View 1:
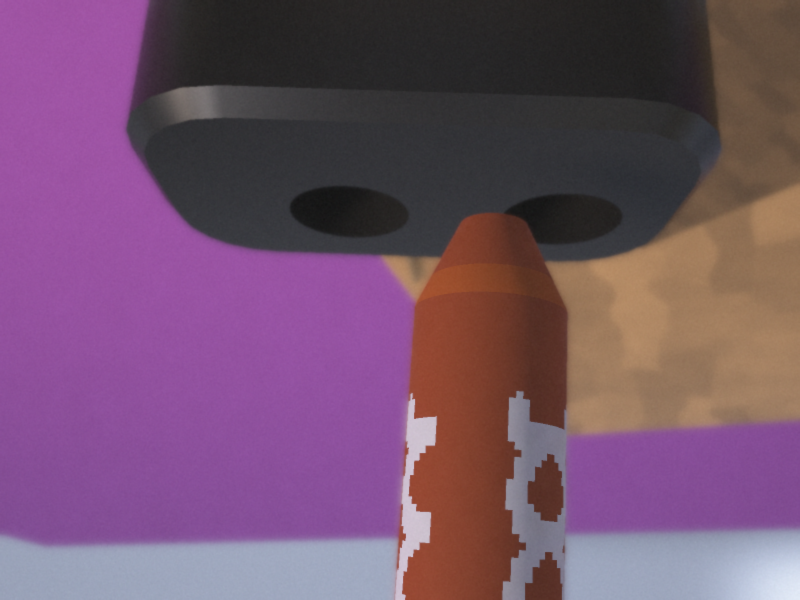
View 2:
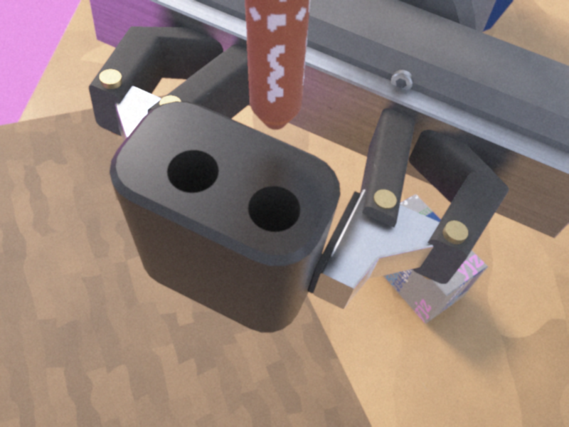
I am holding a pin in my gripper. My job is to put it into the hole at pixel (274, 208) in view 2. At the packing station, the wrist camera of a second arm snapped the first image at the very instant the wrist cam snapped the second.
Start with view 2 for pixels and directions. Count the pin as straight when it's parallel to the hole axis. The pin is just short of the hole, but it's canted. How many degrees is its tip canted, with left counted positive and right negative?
-3°
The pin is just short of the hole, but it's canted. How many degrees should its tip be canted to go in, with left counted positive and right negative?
+3°
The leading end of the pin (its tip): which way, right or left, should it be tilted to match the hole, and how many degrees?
Left, 3°
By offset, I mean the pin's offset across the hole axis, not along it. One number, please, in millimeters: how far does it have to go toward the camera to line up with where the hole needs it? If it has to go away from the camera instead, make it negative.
+12.6 mm
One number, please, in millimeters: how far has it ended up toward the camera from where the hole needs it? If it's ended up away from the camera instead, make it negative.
-12.6 mm
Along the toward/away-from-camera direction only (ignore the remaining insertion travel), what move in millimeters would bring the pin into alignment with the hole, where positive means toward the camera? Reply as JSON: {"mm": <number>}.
{"mm": 12.6}
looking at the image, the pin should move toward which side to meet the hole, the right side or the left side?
the right side
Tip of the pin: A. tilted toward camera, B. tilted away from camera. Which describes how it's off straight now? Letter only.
B
